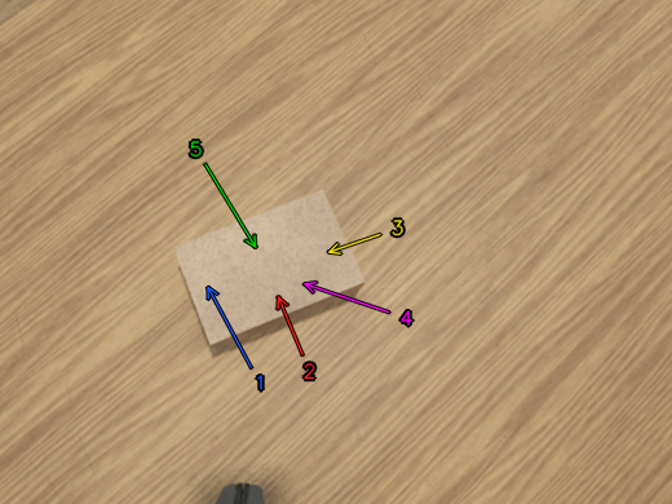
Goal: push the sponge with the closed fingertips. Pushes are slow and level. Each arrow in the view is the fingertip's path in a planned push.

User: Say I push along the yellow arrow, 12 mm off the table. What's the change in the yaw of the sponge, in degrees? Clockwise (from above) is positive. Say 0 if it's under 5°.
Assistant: 0
